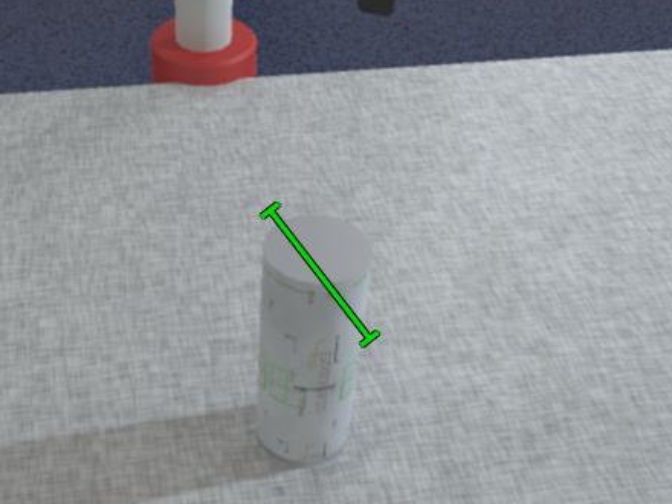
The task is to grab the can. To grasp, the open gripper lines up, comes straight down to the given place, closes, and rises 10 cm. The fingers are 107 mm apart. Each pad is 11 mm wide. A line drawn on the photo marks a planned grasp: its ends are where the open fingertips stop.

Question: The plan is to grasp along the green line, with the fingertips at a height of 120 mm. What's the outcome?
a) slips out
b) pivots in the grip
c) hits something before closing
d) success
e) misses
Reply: d
